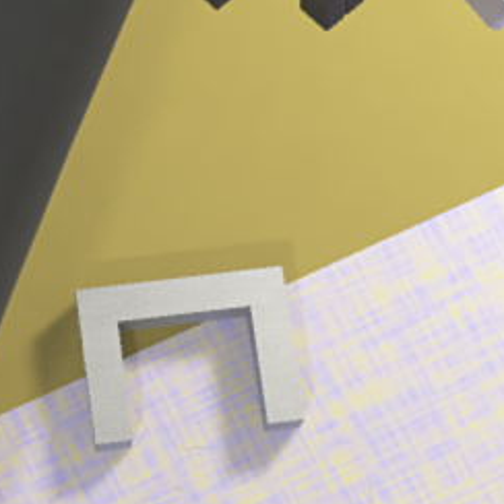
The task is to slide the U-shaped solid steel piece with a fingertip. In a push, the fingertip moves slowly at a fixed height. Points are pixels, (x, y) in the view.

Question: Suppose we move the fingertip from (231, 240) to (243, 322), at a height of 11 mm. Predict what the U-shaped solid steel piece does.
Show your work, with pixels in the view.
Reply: In the view, it goes mostly down.
The center of mass is at (185, 341).
The push's line passes right of the center of mass.
Pushing down, right of the center of mass, turns it clockwise.
Answer: It slides, and turns clockwise by about 25° (seen from above).
